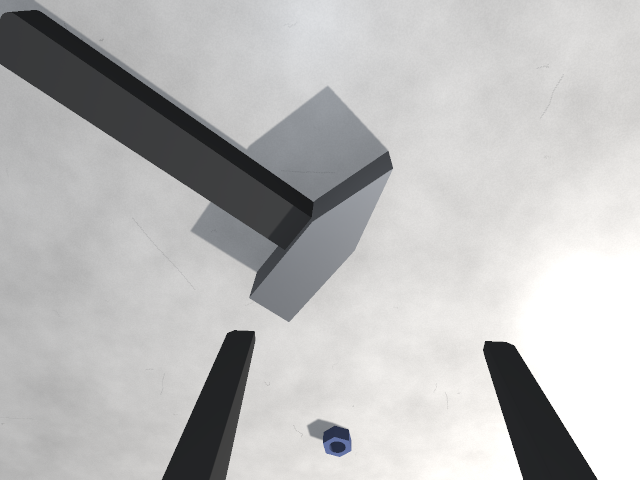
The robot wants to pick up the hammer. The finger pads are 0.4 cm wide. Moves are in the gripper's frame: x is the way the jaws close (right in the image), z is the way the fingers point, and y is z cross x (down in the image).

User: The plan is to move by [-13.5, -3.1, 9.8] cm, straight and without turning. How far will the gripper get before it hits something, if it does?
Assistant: All the way

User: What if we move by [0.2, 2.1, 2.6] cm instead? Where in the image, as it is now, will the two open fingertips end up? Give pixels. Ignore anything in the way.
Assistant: [278, 334] and [458, 341]

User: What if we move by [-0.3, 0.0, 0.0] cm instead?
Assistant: [243, 335] and [472, 345]

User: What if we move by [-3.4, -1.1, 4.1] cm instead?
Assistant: [172, 225] and [352, 232]

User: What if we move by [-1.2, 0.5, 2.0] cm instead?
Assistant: [226, 305] and [422, 313]
